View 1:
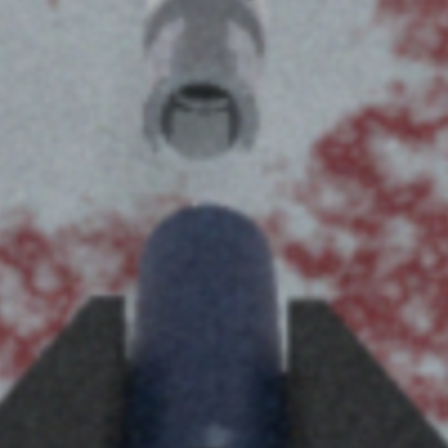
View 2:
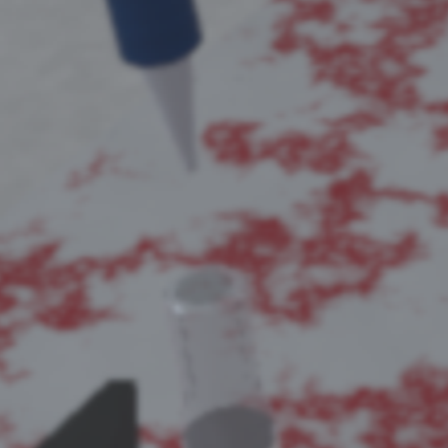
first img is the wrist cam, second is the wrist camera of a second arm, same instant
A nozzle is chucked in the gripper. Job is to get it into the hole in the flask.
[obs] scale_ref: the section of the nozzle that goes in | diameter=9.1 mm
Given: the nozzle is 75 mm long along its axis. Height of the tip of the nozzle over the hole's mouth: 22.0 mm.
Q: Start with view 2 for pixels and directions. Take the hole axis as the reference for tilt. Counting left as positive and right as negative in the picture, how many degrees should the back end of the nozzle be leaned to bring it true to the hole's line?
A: -5°
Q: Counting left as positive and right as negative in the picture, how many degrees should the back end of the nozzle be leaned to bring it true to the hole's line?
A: -5°
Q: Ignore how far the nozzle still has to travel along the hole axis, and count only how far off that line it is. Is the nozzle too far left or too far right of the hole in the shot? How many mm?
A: Right, 1 mm
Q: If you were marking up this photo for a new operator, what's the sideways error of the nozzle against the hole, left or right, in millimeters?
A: Right, 1 mm
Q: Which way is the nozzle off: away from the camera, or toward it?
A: away
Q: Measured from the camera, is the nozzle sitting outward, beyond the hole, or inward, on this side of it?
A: Outward
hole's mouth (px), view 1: x=201, y=121
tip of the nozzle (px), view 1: x=207, y=199
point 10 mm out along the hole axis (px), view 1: x=199, y=150
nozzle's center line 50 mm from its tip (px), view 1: x=206, y=378
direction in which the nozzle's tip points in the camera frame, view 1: [-0.04, -0.29, 0.95]
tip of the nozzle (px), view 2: x=192, y=170
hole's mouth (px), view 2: x=204, y=287
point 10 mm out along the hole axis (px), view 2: x=196, y=237
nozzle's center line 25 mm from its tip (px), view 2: x=157, y=32
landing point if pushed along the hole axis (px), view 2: x=209, y=282
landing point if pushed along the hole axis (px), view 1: x=209, y=131
